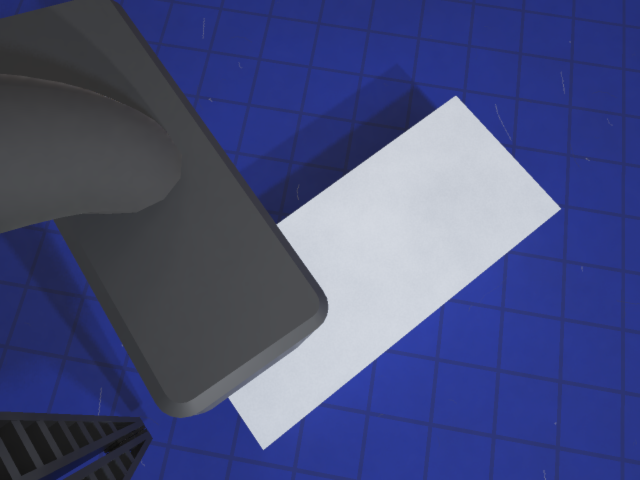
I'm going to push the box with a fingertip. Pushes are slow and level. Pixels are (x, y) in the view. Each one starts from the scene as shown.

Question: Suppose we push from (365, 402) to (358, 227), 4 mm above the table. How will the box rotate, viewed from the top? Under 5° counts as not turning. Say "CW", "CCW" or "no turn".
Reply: CW

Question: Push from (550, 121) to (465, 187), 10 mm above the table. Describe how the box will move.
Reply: It slides along with almost no turn.

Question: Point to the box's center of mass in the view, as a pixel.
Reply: (366, 259)

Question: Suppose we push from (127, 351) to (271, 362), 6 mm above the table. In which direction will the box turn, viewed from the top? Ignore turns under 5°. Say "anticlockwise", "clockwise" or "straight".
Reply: anticlockwise
